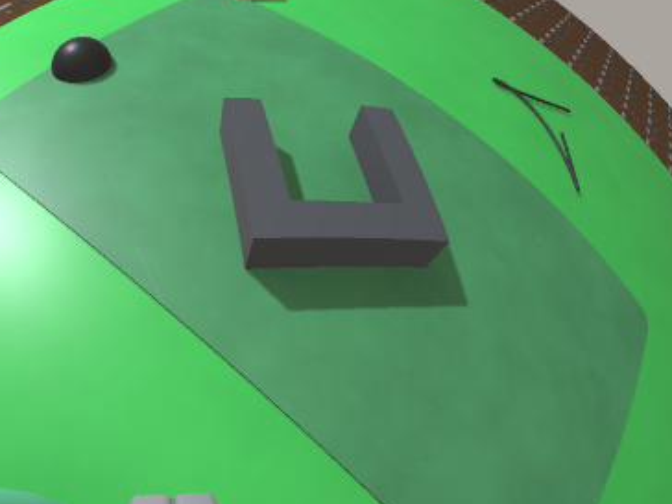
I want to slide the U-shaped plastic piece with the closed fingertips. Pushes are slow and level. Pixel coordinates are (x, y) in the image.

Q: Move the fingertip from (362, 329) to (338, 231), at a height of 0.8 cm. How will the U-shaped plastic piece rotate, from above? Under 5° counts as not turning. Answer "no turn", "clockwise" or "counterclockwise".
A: no turn
